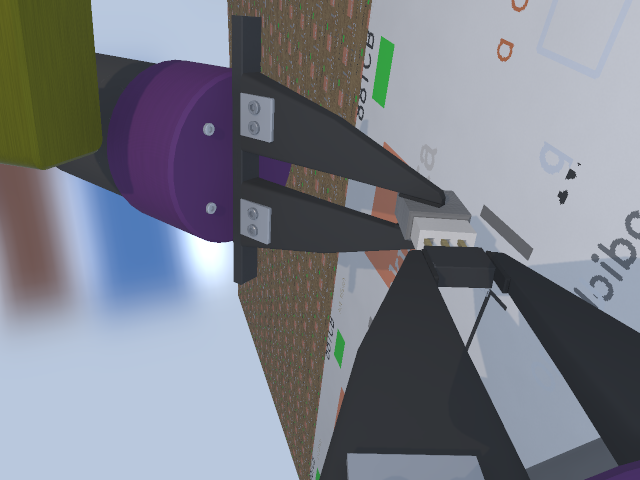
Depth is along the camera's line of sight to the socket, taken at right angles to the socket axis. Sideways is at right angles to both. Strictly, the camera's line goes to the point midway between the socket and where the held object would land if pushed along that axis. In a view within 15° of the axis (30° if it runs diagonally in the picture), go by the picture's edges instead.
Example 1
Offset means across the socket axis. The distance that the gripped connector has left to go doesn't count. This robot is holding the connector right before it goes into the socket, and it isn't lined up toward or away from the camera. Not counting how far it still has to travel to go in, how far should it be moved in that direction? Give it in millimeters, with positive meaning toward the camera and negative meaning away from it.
-3.3 mm

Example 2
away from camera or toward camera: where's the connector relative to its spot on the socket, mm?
toward camera, 3.3 mm

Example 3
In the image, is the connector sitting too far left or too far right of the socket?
Left

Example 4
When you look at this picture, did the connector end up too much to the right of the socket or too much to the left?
left

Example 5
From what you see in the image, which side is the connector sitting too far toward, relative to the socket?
The left
